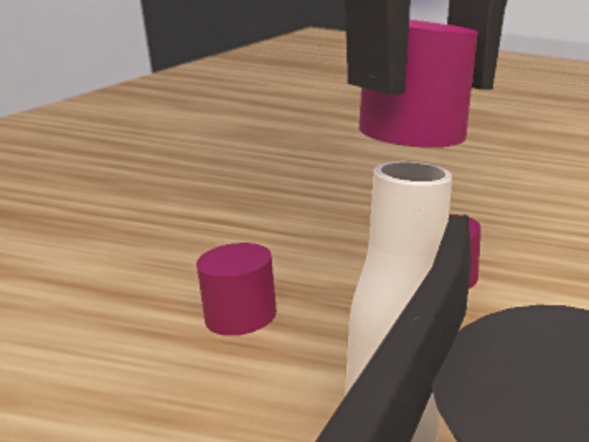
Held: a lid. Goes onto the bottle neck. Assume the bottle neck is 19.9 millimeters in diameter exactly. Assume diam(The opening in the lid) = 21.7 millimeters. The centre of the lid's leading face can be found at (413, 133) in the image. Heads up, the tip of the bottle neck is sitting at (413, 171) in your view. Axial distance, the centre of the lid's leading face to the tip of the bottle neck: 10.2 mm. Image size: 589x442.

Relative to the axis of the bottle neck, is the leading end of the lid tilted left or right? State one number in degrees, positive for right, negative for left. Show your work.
Leading end at (413, 133)
20 mm back along its center line: (420, 53)
If it were straight, that would be at (420, 53)
The difference has a component of 0.0 px right
At about 4.23 px/mm, that's 0.0 / 4.23 = 0.0 mm
Its rear end leans asin(0.0 / 20) = 0° that way
Answer: 0
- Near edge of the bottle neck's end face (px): (412, 183)
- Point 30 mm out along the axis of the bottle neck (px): (423, 54)
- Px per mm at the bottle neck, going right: 4.0
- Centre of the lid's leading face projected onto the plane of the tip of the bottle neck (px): (410, 172)
